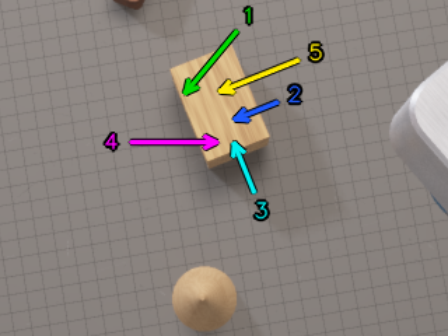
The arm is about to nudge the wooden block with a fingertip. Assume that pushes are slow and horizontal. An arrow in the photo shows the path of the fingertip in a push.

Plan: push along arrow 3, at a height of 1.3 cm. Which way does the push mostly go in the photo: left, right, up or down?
up

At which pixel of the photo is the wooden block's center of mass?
(220, 108)

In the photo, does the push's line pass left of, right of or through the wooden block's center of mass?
Through it

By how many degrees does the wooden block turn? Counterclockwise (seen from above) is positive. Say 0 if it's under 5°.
0
